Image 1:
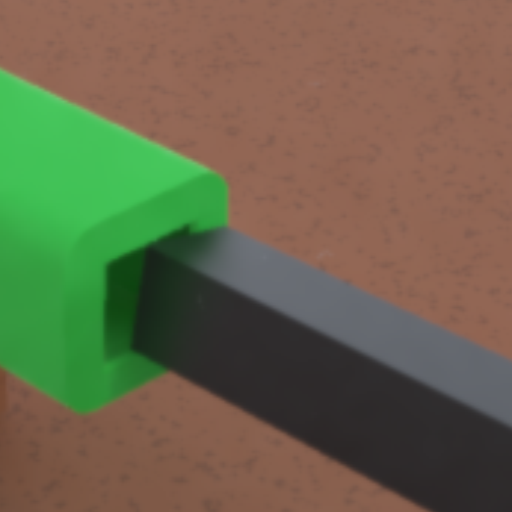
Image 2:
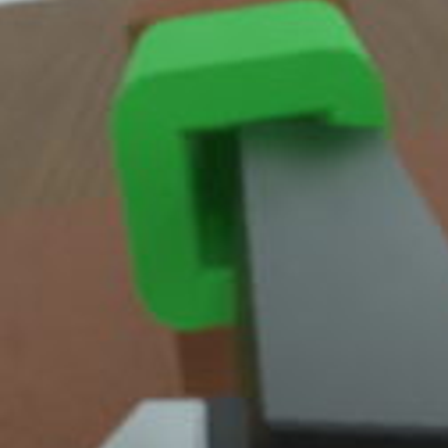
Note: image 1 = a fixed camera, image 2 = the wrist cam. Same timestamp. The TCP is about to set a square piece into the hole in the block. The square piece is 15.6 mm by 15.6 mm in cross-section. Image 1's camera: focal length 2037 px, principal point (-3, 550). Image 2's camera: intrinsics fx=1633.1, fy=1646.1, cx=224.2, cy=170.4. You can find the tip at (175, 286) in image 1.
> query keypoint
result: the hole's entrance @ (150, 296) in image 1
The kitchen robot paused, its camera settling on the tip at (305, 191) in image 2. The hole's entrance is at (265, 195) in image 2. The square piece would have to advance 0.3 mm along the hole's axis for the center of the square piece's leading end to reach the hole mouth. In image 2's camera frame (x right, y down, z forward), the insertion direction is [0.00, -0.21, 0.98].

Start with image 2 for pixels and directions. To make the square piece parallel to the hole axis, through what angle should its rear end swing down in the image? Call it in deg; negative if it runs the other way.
1
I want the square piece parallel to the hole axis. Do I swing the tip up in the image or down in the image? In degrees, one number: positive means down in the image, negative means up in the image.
-1
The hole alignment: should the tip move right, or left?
left
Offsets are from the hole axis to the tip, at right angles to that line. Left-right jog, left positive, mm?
4.4 mm
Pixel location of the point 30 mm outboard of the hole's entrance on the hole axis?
(273, 265)
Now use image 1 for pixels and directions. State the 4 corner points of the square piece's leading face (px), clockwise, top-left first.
(145, 246), (220, 227), (204, 323), (130, 345)
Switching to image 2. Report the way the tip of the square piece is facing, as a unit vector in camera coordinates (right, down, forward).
[-0.01, -0.19, 0.98]
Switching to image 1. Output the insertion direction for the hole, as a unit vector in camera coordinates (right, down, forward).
[-0.65, -0.46, 0.60]
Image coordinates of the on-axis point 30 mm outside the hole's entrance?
(313, 384)
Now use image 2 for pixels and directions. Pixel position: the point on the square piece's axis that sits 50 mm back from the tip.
(337, 315)
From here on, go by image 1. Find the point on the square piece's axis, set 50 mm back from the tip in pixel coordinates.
(463, 431)
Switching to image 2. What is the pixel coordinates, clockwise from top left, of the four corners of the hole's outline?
(184, 135), (326, 115), (344, 253), (205, 273)
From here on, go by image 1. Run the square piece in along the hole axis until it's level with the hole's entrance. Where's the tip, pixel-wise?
(174, 285)
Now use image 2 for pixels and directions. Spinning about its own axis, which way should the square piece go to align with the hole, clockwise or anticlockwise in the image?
It should go anticlockwise.
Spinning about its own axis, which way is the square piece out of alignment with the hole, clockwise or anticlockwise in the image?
It's out clockwise.
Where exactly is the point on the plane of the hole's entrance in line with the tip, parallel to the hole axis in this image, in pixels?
(304, 190)
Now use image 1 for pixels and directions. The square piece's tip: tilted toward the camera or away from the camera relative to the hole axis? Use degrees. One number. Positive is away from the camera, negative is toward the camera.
0
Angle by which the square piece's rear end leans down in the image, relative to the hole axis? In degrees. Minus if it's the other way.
-1
